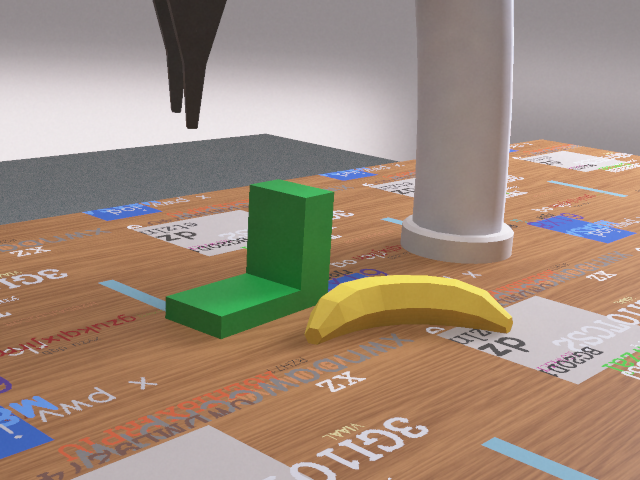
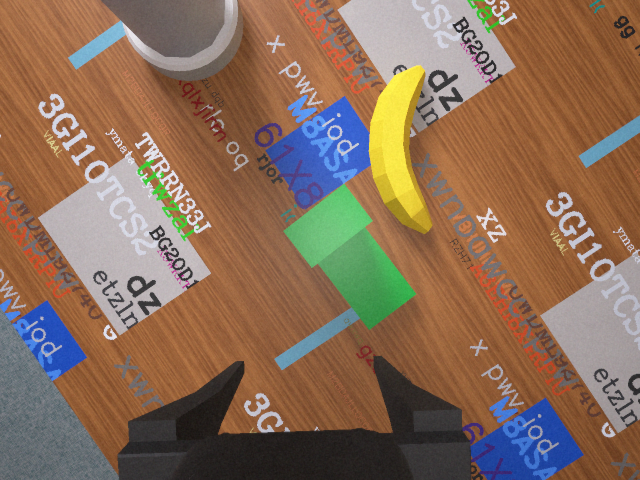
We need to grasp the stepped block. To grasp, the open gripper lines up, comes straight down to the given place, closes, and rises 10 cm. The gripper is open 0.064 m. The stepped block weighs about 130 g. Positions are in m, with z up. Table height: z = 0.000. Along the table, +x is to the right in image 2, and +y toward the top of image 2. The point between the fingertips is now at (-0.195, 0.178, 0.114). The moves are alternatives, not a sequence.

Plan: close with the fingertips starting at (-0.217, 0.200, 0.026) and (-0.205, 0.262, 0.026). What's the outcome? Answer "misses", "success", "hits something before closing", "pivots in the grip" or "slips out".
slips out

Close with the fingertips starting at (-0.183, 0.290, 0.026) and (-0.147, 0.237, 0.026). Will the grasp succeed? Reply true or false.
true

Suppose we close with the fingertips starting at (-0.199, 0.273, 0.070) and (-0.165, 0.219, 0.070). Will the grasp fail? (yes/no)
no

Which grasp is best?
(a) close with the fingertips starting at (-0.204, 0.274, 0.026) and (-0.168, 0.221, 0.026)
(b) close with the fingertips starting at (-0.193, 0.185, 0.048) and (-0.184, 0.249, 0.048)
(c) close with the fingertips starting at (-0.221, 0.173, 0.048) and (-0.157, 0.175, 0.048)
(a)

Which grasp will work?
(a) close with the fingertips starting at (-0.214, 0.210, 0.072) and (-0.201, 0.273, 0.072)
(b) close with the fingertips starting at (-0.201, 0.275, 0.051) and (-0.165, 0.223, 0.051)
(b)

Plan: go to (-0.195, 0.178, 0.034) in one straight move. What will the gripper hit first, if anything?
Nothing

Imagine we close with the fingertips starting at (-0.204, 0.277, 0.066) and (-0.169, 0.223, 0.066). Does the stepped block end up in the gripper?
Yes

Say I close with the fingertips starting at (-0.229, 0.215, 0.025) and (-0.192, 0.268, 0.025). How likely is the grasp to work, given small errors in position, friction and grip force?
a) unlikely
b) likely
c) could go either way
a

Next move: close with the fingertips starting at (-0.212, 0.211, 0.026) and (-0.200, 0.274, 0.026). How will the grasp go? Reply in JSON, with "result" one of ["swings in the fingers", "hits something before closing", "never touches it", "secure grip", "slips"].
{"result": "slips"}

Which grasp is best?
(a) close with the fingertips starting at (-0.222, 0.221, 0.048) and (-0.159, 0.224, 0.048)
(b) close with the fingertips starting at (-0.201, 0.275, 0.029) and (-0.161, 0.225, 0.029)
(b)

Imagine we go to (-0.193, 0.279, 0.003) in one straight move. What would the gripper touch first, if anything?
The stepped block
